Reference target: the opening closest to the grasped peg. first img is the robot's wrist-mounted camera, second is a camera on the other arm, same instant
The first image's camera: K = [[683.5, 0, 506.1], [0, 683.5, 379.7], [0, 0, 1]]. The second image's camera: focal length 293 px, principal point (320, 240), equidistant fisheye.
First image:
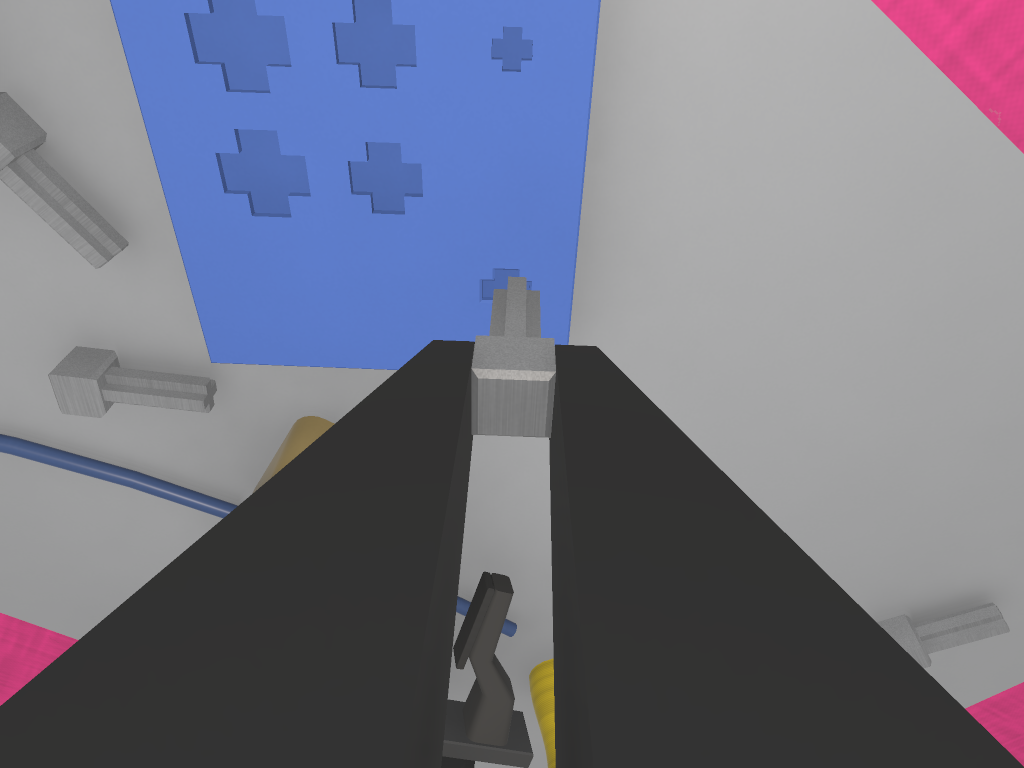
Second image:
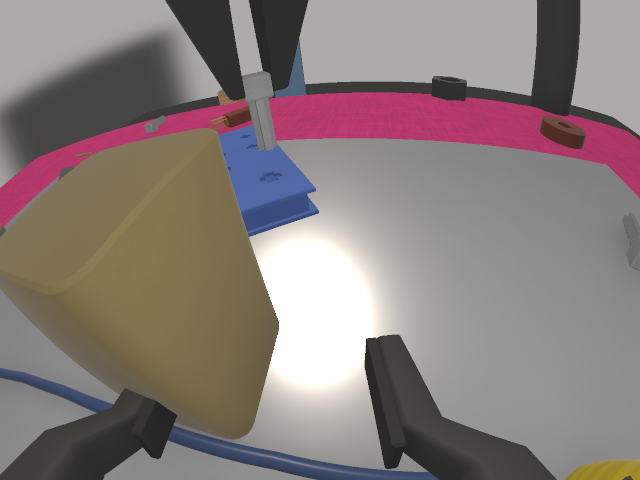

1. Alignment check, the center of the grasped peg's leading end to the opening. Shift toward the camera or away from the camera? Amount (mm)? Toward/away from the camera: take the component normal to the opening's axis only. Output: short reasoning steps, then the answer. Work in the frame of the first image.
The first image: tip at (516, 297), opening at (505, 292)
The second image: tip at (267, 148), opening at (270, 176)
Let g be the gap along the axis, d the offset away from the first image's camera, and s the offset to the right in the first image
s ≈ 2.3 mm
In the first image it looks 0.8 mm out along the axis: 0.48 g + 0.88 d - 0.01 s = 0.8
In the second image it looks 13.5 mm out along the axis: 0.89 g - 0.45 d + 0.06 s = 13.5
Solving: g = 12.1 mm, d = -5.7 mm
Answer: 5.7 mm away
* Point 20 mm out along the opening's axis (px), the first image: (501, 344)
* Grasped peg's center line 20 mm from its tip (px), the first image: (514, 352)
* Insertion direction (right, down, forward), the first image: [0.03, -0.59, 0.81]
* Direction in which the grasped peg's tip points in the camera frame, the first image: [0.03, -0.56, 0.83]
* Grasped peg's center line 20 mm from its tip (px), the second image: (259, 107)
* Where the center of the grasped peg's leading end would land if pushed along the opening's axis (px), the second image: (272, 170)
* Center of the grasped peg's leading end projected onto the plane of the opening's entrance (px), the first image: (517, 267)
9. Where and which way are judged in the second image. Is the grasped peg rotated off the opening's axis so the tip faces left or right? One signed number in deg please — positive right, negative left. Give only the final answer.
0
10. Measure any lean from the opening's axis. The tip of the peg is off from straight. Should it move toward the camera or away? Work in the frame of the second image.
away
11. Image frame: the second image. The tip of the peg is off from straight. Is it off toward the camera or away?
toward
